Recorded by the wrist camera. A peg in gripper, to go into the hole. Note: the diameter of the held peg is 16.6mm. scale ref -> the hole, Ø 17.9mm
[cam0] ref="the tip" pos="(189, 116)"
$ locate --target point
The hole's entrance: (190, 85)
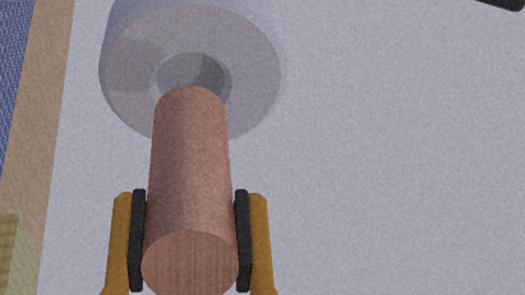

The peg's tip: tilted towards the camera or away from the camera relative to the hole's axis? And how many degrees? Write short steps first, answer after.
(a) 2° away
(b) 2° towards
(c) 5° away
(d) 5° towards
If it were straight, the peg would be seen about 40° from end-on
It's seen about 35° from end-on
Its rear end leans 40 - 35 = 5° towards the camera, so its tip points away from the camera
=> c

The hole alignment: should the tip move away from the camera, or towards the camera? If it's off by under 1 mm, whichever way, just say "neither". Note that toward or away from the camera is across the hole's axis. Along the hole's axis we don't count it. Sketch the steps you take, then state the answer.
Tip at (189, 116), hole at (190, 85)
Gap along the axis ≈ 18.0 mm
Pushed straight in, it lands at (190, 69)
Its miss has a component of 15.8 px towards the camera
Scale that way ≈ 3.17 px/mm
Offset = 15.8 / 3.17 = 5.0 mm
=> Away

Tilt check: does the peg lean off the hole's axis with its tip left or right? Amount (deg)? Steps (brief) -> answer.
Tip at (189, 116)
30 mm back along its center line: (189, 210)
If it were straight, that would be at (188, 221)
The difference has a component of 1.2 px right
At about 5.29 px/mm, that's 1.2 / 5.29 = 0.2 mm
Its rear end leans asin(0.2 / 30) = 0° that way
=> 0°
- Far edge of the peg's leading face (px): (189, 146)
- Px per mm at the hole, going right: 3.9
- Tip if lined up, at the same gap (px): (190, 133)
